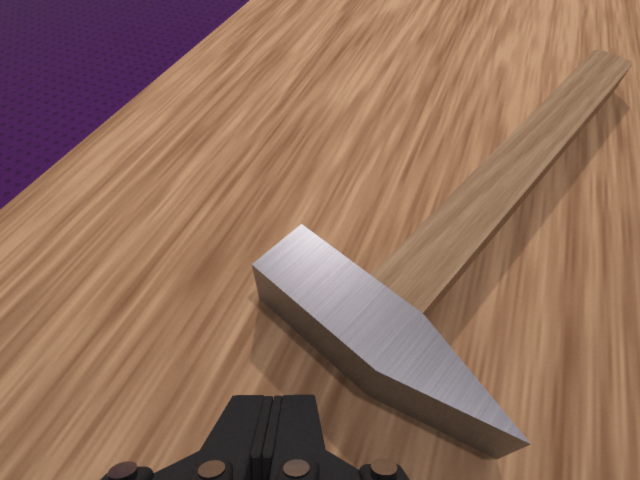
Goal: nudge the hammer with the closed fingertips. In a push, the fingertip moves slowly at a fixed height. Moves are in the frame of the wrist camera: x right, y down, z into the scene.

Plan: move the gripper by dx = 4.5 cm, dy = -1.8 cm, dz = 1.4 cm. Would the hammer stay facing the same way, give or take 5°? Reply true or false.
false

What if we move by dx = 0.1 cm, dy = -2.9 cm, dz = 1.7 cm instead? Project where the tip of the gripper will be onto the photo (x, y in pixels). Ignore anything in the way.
[283, 298]
